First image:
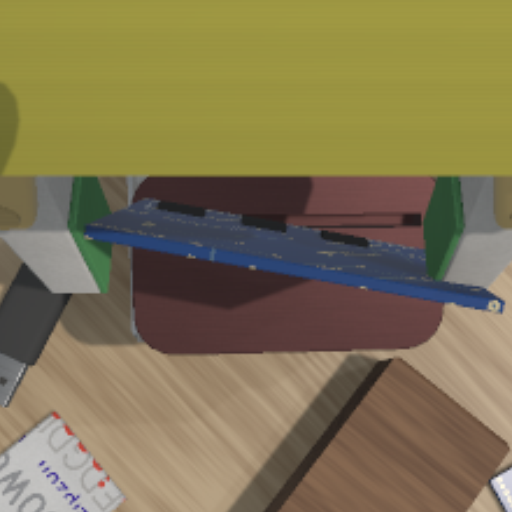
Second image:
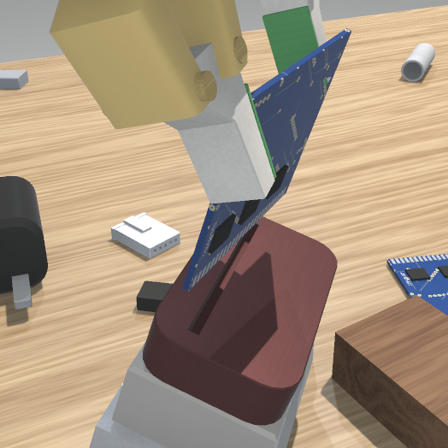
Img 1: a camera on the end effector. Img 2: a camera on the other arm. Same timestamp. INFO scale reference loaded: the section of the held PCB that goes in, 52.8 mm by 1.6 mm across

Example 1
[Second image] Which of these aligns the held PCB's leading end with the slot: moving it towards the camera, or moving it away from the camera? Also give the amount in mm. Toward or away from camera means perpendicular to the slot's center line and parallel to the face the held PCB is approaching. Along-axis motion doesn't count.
3 mm away
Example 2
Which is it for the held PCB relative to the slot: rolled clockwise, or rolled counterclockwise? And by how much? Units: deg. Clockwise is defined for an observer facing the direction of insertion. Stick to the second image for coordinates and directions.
11° clockwise
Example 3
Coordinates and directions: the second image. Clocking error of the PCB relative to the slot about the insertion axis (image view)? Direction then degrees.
CW 11 deg
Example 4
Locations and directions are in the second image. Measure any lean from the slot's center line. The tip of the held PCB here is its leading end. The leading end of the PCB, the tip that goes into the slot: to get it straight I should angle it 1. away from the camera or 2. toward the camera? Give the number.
2
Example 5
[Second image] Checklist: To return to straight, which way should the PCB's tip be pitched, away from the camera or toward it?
The tip should be pitched 5° toward the camera.
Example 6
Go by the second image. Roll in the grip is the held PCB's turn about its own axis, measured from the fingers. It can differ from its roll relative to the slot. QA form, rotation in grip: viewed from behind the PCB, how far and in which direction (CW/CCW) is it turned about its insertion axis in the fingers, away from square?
11° CW
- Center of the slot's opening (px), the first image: (292, 221)
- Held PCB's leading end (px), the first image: (285, 228)
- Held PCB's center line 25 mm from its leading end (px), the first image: (289, 244)
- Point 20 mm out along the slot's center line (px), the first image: (305, 231)
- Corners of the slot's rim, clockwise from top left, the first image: (158, 215), (421, 213), (421, 227), (159, 229)
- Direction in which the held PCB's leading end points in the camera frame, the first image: [-0.02, -0.16, 0.99]
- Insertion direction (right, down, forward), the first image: [-0.10, -0.16, 0.98]
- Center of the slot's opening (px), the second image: (227, 271)
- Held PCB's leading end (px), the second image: (239, 235)
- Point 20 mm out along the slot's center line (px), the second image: (250, 213)
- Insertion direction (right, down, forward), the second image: [-0.28, 0.81, 0.52]
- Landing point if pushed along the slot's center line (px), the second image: (224, 276)
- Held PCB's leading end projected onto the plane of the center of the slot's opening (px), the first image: (277, 220)
